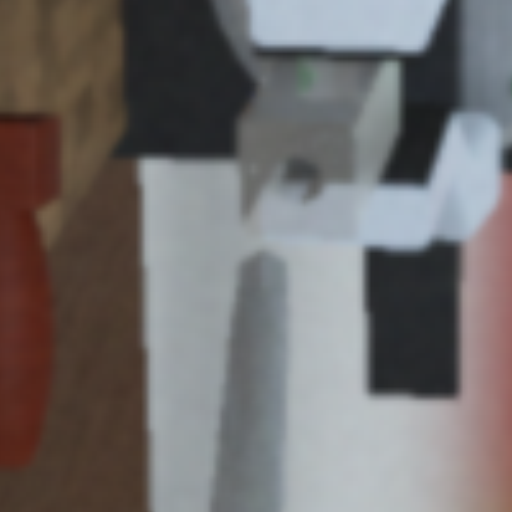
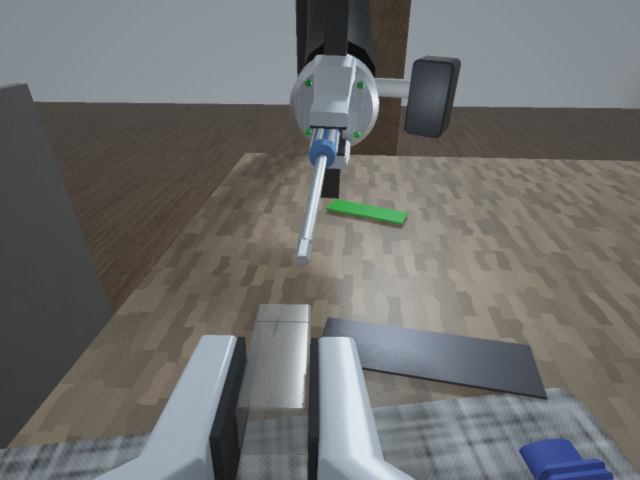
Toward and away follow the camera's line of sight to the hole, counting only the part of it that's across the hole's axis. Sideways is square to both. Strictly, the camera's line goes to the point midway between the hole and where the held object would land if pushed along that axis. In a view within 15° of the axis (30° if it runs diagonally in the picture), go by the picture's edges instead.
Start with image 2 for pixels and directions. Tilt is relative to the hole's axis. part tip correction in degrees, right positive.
4.0
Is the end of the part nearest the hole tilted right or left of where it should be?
left
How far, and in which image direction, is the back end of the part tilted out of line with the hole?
4.0° to the right
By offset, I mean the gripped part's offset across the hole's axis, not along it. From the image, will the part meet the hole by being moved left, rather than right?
Yes
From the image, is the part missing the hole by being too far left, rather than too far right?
No
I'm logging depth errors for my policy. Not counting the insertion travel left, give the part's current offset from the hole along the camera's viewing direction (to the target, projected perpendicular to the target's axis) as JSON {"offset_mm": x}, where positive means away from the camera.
{"offset_mm": -3.1}
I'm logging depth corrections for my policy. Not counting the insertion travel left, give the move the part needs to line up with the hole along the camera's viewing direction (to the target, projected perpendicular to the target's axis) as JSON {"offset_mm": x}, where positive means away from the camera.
{"offset_mm": 3.1}
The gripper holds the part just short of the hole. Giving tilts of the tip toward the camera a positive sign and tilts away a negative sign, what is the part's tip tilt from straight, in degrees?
-10.9°
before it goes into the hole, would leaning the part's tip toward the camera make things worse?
no
